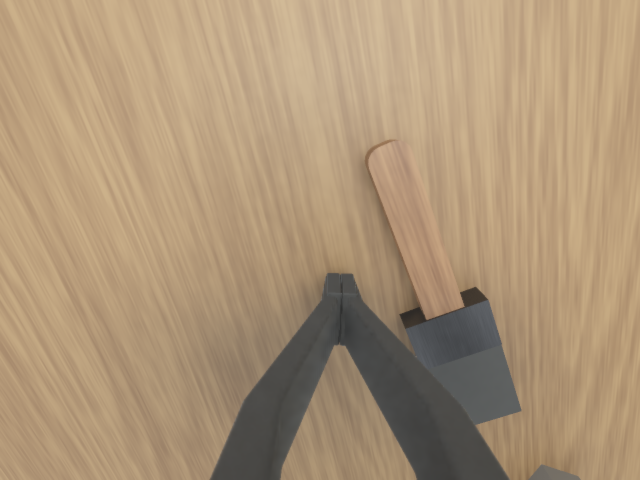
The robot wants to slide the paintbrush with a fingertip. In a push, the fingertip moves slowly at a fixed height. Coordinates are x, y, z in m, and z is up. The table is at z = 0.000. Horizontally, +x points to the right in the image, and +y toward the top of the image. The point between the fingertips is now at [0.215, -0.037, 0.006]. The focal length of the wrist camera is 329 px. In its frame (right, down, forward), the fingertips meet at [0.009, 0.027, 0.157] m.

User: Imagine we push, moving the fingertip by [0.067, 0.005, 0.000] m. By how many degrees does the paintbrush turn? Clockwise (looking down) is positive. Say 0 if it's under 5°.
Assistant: 29

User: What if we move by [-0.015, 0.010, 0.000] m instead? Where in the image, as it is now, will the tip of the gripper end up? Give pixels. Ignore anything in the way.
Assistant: [307, 278]

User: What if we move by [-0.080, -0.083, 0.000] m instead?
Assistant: [193, 429]
